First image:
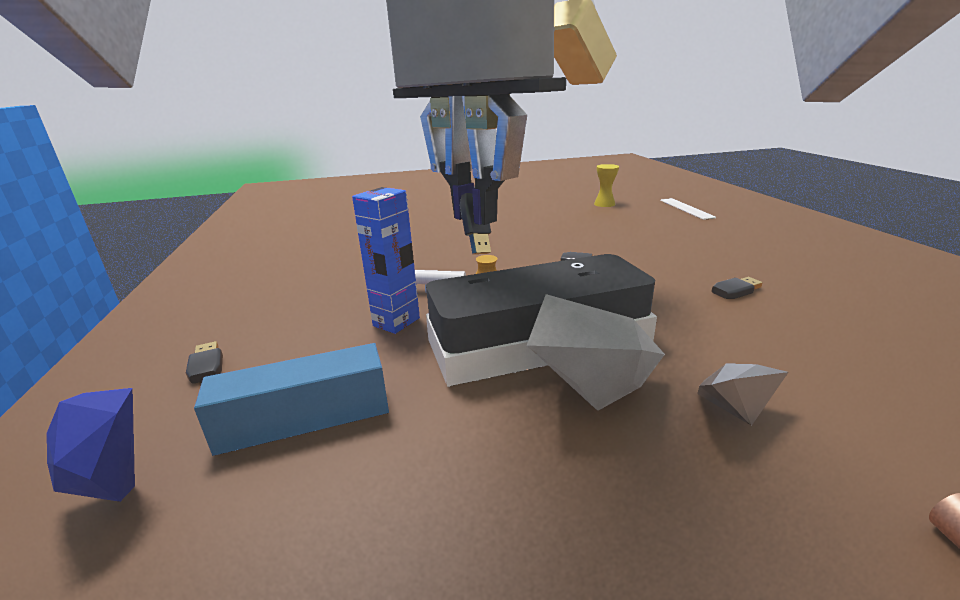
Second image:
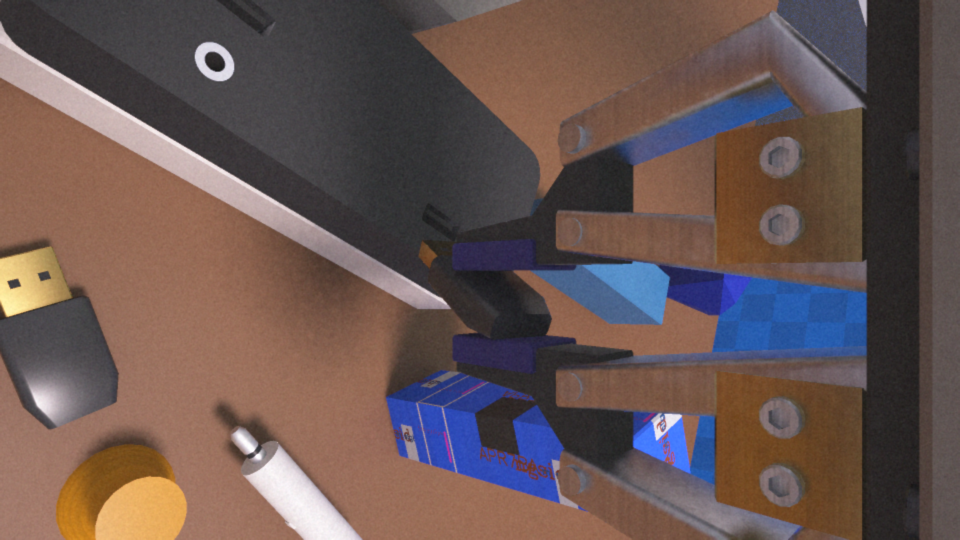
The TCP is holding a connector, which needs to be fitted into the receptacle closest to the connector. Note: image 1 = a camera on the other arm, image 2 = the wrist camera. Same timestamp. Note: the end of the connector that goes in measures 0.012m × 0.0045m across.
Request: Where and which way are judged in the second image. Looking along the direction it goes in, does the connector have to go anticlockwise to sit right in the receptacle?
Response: No

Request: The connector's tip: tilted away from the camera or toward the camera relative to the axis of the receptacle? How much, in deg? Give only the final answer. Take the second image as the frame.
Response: 19 deg away

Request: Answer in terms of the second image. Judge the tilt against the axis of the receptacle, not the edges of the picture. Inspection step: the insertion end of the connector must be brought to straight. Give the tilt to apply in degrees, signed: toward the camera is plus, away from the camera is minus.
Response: 19°

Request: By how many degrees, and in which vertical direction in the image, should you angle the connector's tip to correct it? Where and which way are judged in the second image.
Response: 25° down

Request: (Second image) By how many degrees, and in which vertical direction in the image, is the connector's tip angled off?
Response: 25° up

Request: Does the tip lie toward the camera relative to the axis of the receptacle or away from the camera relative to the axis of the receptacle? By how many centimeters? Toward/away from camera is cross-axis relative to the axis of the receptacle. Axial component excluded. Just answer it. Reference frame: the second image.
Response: 1.18 cm toward
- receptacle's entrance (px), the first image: (479, 280)
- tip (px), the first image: (481, 253)
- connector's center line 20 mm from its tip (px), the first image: (476, 221)
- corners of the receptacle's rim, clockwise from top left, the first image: (467, 280), (487, 277), (490, 280), (469, 284)
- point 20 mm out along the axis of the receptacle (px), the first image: (477, 249)
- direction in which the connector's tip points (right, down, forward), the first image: [0.18, 0.98, -0.07]
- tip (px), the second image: (442, 249)
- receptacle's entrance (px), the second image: (441, 222)
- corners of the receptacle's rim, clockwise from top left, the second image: (427, 202), (459, 225), (454, 242), (421, 219)
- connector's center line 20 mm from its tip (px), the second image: (480, 286)
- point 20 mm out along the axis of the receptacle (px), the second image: (495, 213)
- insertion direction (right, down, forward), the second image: [-0.70, 0.04, 0.71]
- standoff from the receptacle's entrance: 1.23 cm
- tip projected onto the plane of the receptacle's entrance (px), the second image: (410, 252)
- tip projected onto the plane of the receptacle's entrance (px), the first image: (482, 271)
